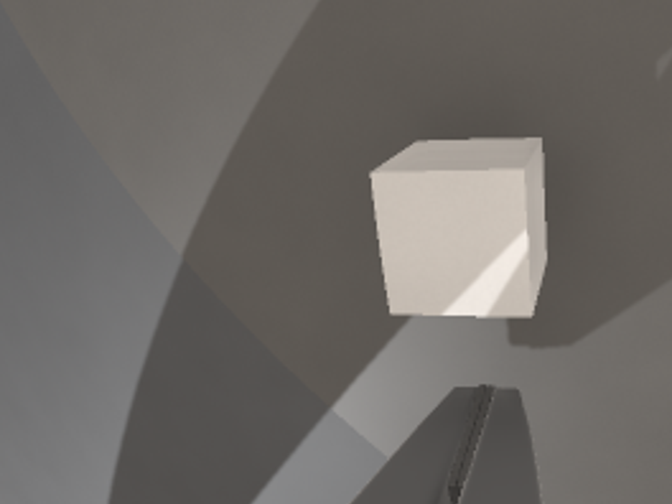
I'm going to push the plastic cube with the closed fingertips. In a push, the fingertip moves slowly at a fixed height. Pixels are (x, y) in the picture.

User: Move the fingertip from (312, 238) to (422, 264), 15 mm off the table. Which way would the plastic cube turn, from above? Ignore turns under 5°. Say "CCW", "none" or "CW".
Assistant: CCW

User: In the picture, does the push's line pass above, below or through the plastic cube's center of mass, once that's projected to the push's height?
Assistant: Below it
